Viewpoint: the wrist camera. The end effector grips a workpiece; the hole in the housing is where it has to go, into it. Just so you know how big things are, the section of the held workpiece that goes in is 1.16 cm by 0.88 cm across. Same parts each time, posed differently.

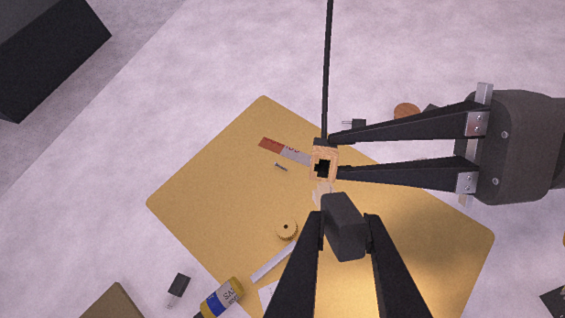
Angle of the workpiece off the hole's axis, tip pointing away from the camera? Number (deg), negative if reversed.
-2.3
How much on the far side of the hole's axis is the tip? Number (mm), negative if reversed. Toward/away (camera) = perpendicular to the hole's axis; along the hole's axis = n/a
0.0
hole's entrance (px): [323, 168]
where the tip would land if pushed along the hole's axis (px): [323, 168]

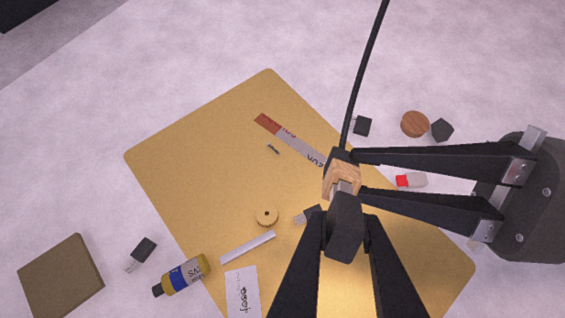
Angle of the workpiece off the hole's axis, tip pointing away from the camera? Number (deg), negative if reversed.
-0.1
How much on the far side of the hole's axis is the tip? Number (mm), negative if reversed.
-0.1
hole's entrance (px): [341, 190]
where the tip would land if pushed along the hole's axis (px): [341, 190]

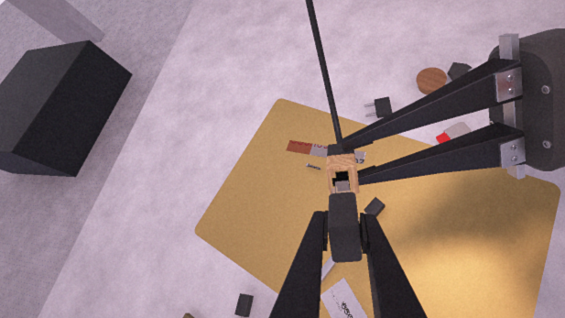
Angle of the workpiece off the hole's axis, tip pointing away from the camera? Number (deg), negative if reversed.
0.0
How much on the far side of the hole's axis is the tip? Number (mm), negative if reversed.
0.1
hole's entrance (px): [342, 181]
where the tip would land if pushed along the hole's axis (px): [342, 181]

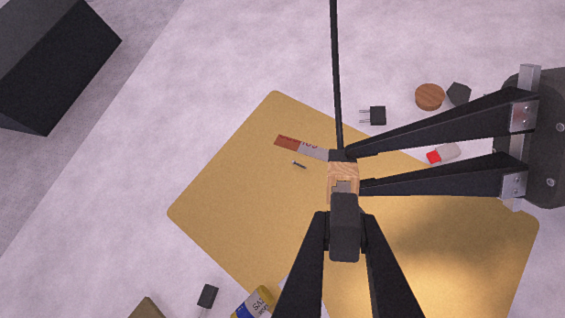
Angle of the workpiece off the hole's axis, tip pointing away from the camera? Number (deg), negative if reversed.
0.0
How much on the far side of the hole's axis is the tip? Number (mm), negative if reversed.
0.0
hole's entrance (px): [342, 191]
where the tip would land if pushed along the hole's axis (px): [342, 191]

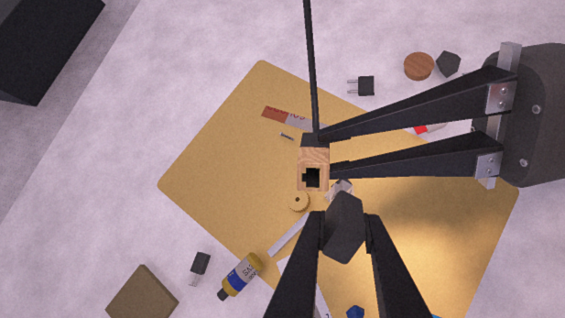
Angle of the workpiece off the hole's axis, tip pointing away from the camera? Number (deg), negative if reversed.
6.7
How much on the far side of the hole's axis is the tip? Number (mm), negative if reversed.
6.7
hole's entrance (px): [312, 177]
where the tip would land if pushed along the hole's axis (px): [341, 189]

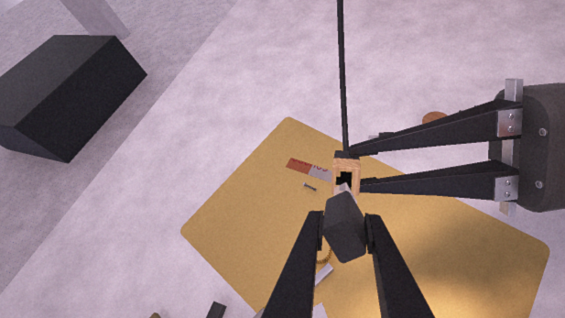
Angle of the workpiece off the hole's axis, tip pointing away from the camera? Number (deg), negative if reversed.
-3.0
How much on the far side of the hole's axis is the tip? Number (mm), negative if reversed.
-1.5
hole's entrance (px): [345, 181]
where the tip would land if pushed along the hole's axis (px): [346, 178]

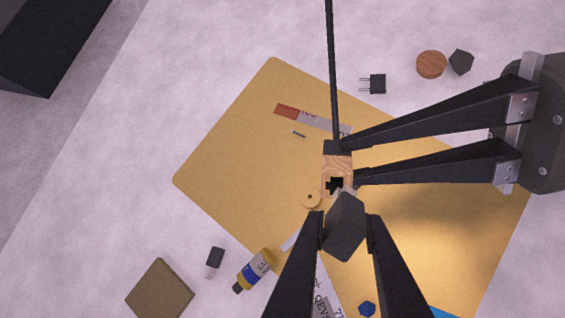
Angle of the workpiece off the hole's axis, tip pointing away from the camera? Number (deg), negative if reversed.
15.0
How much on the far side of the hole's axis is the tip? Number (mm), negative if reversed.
2.8
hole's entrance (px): [336, 186]
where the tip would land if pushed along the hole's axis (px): [344, 190]

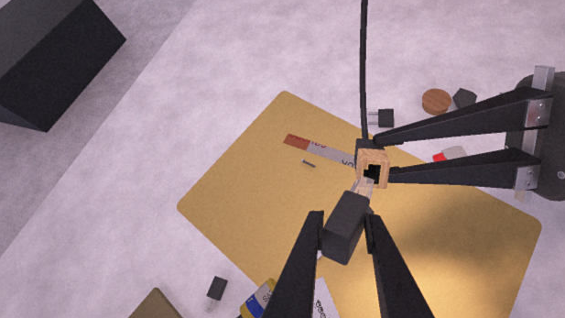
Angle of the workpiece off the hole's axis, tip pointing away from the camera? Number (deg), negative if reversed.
-6.6
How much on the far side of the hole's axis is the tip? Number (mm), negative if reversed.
-3.4
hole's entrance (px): [373, 174]
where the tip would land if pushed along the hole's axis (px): [363, 170]
